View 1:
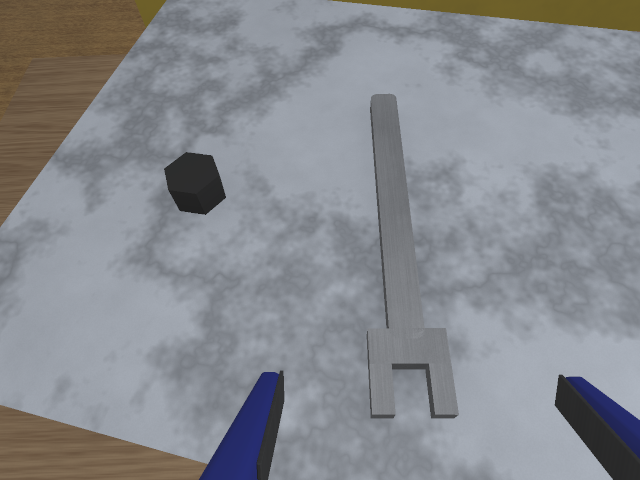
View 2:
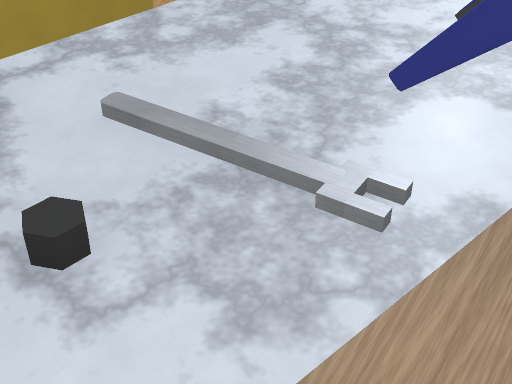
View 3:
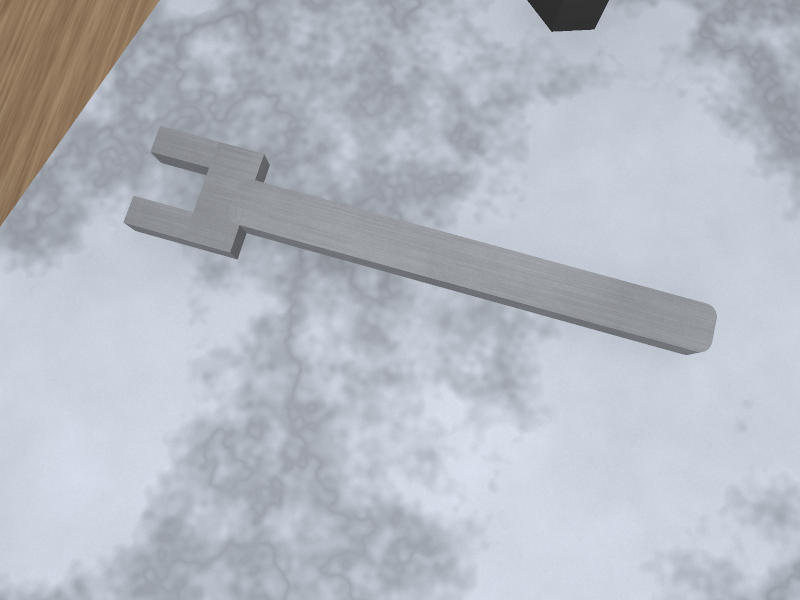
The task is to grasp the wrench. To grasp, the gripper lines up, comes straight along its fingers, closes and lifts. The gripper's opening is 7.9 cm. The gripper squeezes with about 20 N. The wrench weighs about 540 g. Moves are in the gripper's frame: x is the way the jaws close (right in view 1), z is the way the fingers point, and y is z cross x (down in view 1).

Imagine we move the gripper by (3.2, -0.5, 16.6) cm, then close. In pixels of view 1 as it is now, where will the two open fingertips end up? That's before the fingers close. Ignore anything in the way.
(363, 237) and (484, 237)

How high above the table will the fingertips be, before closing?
0.9 cm

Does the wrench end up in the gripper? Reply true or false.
true

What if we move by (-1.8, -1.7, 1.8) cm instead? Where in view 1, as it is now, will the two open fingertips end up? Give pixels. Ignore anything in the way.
(234, 307) and (477, 309)

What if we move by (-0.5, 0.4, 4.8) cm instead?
(286, 328) and (483, 330)

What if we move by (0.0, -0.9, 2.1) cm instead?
(291, 325) and (529, 328)
